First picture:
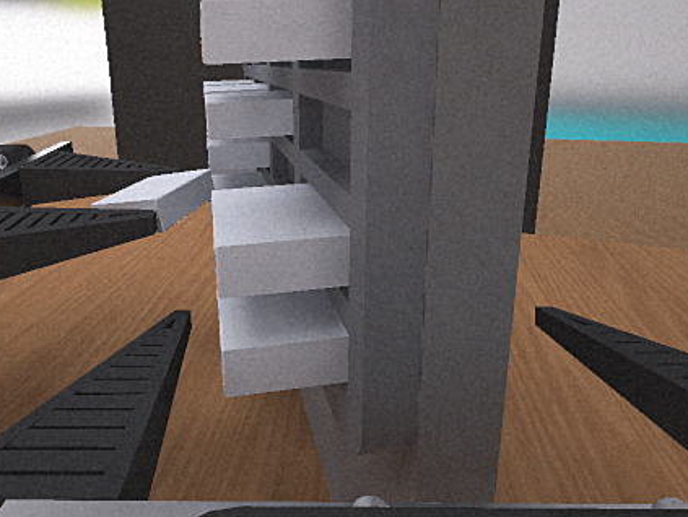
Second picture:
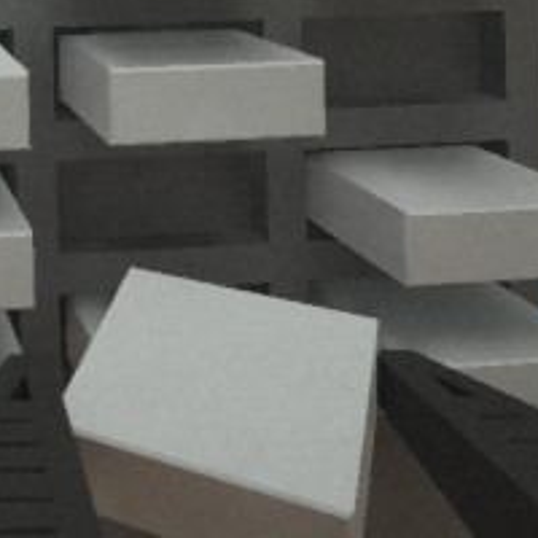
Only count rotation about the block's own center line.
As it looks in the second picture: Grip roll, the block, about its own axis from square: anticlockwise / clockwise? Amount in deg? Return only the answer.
Anticlockwise, 5°

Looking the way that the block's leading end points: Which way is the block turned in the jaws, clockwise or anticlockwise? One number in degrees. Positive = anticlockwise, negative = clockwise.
+5

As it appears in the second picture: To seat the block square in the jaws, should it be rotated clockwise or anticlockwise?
Clockwise

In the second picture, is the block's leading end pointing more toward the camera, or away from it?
Away
